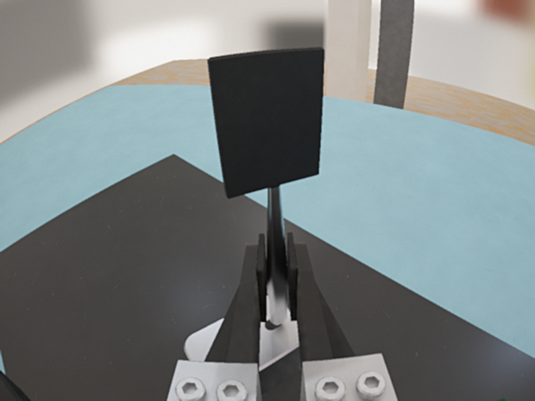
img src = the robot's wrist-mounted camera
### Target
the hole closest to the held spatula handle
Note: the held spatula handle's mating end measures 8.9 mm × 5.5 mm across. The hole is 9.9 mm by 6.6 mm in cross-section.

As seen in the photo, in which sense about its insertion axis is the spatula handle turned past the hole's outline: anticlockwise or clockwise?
clockwise

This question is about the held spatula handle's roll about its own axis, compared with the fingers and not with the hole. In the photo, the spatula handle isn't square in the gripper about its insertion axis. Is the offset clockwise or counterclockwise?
Counterclockwise

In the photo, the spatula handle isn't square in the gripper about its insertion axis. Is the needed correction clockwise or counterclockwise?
Clockwise

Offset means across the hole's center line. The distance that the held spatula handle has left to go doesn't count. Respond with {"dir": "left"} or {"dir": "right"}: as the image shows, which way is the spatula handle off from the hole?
{"dir": "right"}

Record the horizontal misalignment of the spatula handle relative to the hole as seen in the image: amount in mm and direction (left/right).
2.7 mm right
